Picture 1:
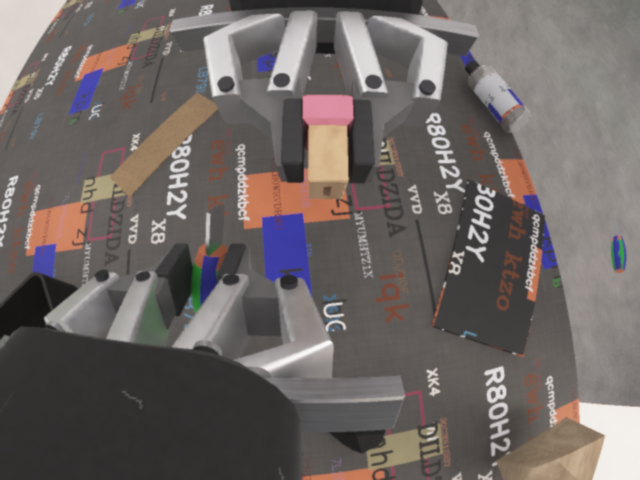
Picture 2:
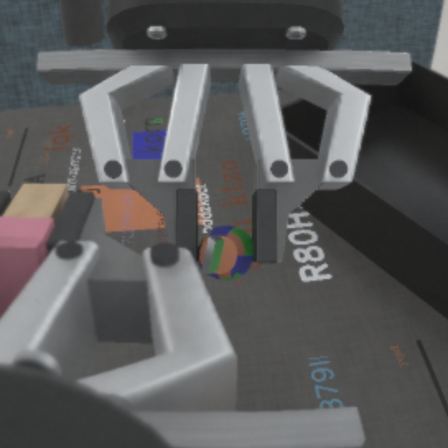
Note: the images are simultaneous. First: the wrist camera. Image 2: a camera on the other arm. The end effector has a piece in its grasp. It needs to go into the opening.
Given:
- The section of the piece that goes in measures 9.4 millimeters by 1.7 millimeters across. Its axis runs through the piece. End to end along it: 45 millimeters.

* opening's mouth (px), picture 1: [326, 191]
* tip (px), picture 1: [215, 208]
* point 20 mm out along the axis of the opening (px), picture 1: [327, 268]
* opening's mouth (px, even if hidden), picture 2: [51, 219]
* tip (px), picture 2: [208, 257]
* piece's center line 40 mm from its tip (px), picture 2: [232, 251]
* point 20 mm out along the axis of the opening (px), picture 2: [72, 176]
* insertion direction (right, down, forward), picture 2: [0.02, 0.43, -0.91]
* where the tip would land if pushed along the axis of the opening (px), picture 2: [207, 262]
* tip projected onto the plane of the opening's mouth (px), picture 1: [215, 201]
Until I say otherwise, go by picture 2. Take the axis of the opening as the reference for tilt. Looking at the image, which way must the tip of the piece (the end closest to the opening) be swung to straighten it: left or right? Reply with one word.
right
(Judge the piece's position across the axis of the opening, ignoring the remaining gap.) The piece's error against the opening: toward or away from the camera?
Away
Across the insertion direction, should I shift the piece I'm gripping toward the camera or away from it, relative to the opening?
I should shift it toward the camera.
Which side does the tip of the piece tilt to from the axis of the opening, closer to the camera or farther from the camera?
closer
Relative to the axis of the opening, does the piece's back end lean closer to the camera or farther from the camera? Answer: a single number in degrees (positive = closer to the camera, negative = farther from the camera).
-30
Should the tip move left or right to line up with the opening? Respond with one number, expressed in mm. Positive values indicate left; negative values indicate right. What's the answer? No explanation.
35
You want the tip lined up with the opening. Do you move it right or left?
left
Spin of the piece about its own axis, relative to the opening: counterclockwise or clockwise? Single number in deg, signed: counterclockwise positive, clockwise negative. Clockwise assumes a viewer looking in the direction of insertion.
10
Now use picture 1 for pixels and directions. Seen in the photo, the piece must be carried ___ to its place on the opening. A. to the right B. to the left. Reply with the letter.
A
